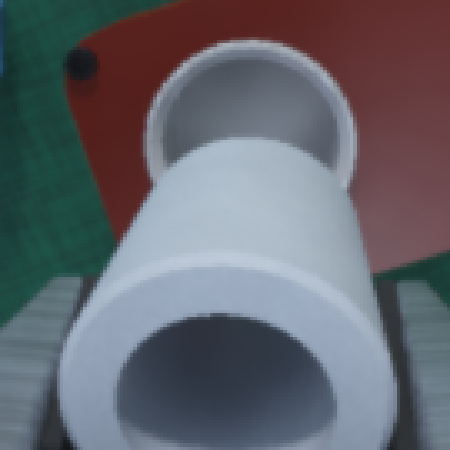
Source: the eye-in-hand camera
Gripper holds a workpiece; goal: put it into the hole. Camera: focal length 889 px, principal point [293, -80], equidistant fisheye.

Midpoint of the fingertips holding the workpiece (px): [240, 310]
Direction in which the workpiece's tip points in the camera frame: [0.00, 0.03, 1.00]
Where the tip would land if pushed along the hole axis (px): [258, 185]
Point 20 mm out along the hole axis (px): [244, 173]
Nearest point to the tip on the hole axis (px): [238, 198]
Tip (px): [249, 243]
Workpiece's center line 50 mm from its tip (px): [227, 393]
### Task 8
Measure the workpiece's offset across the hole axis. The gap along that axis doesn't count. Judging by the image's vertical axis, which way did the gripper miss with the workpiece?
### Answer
Down
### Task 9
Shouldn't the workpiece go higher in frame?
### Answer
Yes
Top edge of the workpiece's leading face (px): [248, 137]
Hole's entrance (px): [250, 147]
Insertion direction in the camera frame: [0.00, 0.03, 1.00]
